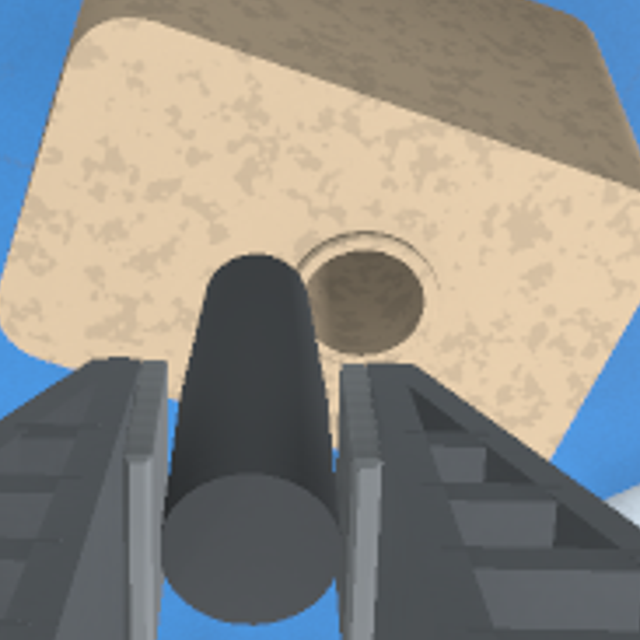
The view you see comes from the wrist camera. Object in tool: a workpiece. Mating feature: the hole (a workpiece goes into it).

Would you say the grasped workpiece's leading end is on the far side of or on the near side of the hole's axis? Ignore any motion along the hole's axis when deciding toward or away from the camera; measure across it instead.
Near side
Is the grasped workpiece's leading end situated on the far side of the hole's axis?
No
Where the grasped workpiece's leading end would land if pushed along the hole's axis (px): [258, 232]
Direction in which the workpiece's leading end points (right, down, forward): [0.00, -0.51, 0.86]
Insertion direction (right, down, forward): [0.01, -0.59, 0.81]
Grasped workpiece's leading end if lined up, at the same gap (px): [368, 376]
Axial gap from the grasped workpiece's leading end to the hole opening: 14.5 mm
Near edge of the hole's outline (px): [363, 250]
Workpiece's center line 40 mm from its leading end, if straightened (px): [248, 554]
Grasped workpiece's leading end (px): [256, 301]
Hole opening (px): [363, 304]
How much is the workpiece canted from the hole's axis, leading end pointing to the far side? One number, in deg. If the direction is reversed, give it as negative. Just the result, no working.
5
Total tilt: 5°
